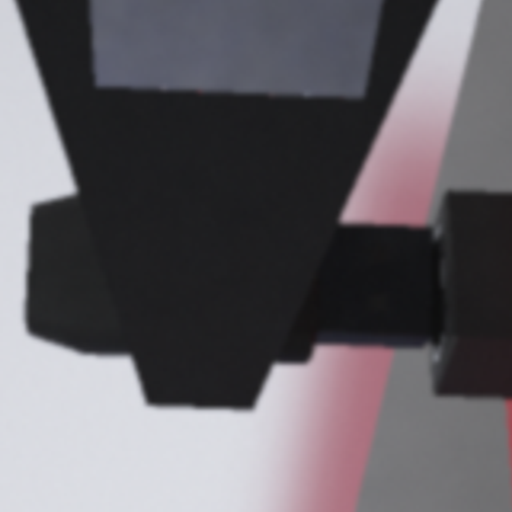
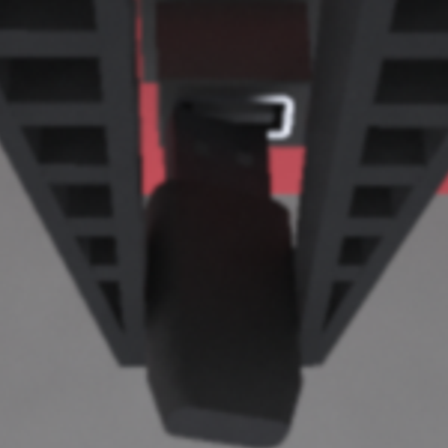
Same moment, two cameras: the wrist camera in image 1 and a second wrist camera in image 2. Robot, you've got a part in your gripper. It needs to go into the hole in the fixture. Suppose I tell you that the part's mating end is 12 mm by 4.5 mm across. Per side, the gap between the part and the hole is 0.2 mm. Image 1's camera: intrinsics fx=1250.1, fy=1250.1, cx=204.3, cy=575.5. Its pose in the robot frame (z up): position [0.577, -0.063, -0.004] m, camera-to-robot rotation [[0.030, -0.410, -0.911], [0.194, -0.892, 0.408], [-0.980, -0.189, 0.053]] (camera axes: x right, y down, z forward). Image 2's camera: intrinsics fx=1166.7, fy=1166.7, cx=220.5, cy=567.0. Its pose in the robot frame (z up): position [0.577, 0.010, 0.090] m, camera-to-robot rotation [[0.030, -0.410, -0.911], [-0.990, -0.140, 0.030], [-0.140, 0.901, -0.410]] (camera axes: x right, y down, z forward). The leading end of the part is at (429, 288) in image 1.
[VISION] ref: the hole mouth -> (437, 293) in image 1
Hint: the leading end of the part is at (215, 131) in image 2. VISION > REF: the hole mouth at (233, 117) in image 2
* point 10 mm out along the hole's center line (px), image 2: (235, 182)
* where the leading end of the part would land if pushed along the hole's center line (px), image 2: (215, 128)
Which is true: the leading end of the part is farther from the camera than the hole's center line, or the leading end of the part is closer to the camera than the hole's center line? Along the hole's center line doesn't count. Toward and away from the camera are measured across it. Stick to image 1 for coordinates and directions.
farther
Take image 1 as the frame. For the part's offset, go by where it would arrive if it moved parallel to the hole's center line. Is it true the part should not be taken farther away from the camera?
Yes
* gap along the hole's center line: 0 mm
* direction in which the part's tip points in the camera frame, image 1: [1.00, 0.04, 0.03]
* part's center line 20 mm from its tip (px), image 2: (220, 264)
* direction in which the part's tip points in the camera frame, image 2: [-0.03, -0.91, 0.42]
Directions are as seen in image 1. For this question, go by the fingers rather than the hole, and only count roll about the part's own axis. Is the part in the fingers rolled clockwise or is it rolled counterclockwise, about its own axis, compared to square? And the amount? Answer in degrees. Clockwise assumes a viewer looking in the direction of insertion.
17° clockwise
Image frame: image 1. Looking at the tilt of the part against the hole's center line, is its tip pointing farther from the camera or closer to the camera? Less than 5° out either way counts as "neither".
neither
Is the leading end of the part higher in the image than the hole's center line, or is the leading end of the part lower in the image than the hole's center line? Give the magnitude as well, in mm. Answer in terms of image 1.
0 mm
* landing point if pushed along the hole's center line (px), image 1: (433, 288)
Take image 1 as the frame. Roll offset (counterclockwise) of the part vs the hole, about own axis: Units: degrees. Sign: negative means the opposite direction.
-17
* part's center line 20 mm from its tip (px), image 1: (238, 279)
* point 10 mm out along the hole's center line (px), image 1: (340, 289)
